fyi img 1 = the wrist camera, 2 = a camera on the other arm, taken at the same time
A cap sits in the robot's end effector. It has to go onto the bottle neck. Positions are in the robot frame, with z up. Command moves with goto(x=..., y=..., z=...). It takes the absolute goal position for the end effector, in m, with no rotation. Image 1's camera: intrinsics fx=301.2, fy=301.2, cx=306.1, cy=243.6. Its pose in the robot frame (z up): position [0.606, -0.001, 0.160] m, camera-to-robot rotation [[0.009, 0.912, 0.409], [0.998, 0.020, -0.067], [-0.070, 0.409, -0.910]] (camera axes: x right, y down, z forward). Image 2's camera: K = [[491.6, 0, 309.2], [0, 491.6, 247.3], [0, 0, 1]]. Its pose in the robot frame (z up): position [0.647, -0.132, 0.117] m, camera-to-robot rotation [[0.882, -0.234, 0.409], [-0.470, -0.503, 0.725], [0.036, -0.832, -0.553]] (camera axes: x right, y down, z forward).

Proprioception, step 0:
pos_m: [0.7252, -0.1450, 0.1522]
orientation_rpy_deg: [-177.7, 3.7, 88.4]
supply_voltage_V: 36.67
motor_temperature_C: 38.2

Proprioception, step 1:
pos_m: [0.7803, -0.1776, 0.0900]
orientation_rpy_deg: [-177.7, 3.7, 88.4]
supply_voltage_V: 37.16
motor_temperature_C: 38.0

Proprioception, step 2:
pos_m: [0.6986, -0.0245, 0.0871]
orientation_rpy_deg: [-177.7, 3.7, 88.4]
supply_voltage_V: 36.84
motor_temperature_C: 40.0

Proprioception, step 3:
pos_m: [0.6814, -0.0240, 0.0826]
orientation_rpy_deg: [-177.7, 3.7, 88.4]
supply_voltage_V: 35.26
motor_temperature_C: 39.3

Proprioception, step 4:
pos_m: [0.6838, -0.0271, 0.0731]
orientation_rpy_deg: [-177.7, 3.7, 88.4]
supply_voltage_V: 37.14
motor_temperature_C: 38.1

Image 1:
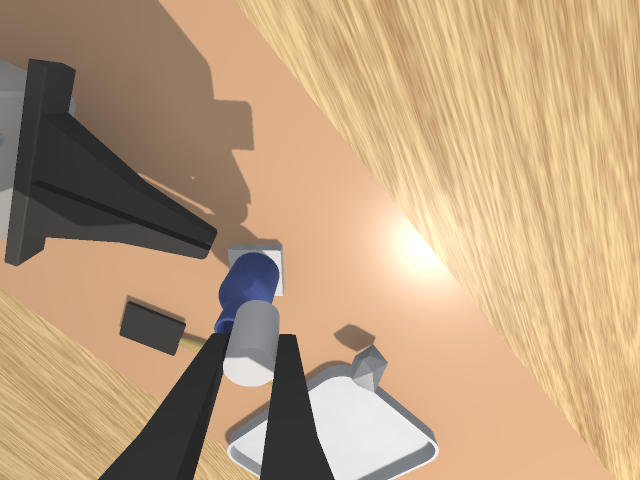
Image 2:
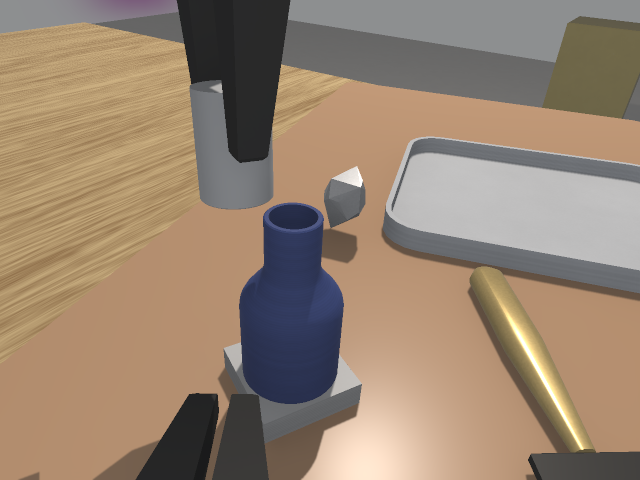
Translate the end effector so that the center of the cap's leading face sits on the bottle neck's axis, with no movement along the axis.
goto(x=0.6928, y=-0.0403, z=0.0731)

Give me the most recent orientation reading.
[-177.7, 3.7, 88.4]
